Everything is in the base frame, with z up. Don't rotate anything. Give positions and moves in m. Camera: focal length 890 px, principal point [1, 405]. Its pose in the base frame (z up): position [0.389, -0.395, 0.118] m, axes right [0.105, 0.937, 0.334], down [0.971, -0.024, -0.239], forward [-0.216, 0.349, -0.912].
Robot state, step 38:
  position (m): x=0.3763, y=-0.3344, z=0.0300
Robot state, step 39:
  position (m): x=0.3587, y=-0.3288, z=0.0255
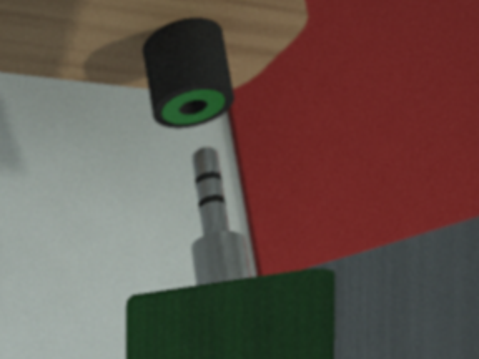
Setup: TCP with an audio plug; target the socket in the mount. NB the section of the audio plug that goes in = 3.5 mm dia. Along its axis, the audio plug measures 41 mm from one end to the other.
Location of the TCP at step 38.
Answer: x=0.3763, y=-0.3344, z=0.0300
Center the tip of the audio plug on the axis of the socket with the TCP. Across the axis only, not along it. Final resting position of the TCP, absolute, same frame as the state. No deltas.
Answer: x=0.3587, y=-0.3308, z=0.0274
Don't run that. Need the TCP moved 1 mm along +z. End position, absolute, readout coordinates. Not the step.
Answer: x=0.3587, y=-0.3288, z=0.0265
